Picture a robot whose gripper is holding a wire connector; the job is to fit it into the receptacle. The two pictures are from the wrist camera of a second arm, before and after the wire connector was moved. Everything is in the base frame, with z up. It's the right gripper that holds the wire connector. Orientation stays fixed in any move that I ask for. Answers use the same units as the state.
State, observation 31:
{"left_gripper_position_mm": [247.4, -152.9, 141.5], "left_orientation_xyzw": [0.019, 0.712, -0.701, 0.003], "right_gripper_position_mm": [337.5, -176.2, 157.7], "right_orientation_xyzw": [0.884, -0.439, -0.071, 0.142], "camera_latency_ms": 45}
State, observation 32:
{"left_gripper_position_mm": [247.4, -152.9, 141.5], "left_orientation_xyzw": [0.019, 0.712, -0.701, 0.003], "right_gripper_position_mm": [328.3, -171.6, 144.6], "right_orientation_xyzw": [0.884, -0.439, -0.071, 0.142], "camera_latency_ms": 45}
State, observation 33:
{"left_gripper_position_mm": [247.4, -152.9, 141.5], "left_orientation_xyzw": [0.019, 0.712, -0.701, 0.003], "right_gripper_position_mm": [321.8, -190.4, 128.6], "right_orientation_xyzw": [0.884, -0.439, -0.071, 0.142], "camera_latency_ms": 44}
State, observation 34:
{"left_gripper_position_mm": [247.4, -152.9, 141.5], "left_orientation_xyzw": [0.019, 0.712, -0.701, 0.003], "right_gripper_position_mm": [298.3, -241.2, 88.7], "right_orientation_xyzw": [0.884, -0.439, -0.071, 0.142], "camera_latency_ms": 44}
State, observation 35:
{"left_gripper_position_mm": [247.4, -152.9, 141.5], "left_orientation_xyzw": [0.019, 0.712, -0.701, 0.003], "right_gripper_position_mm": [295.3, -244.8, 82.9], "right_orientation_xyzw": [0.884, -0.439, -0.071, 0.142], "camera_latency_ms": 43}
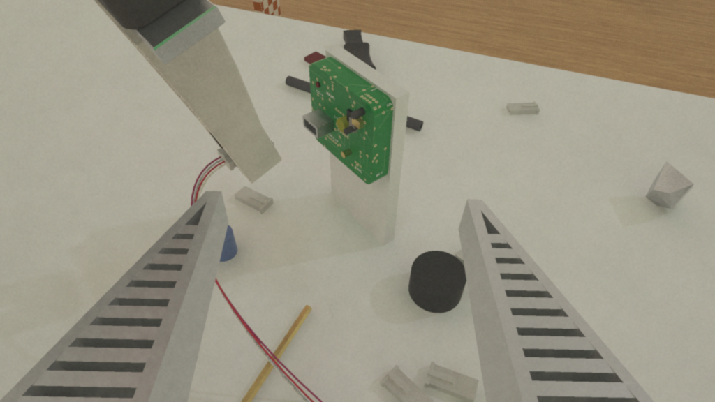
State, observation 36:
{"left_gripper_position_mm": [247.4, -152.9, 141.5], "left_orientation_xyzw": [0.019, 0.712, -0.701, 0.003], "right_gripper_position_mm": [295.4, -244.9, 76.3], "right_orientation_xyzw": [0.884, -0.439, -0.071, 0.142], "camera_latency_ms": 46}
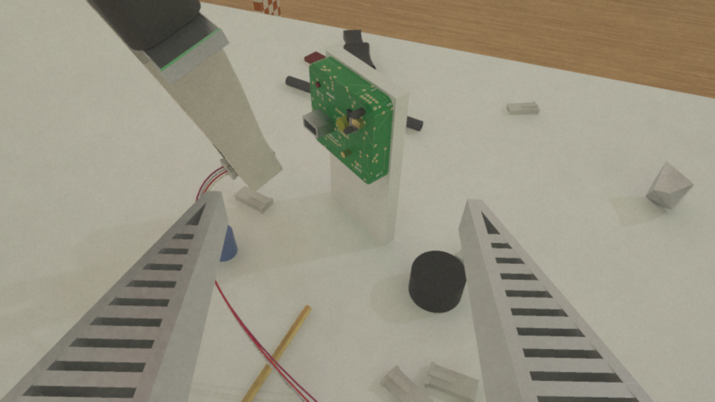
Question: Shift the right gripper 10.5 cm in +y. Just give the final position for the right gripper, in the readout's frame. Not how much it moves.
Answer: [295.4, -139.9, 76.3]
